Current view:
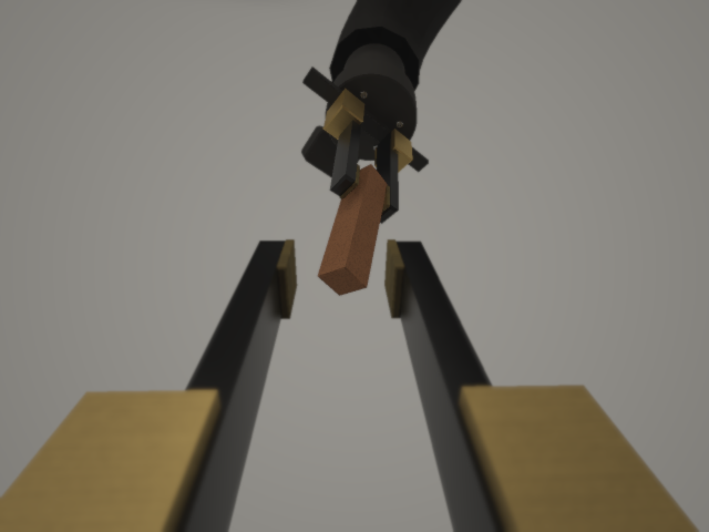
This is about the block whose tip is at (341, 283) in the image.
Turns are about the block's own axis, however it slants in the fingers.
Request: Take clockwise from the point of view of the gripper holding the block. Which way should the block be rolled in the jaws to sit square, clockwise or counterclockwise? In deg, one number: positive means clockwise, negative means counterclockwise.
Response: 15

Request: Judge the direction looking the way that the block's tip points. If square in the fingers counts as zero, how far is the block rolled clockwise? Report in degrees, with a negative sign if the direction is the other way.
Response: -15

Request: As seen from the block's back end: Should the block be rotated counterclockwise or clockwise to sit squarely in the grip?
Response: Clockwise

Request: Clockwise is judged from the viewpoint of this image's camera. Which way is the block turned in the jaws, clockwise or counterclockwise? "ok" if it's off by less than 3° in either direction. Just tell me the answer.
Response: Clockwise
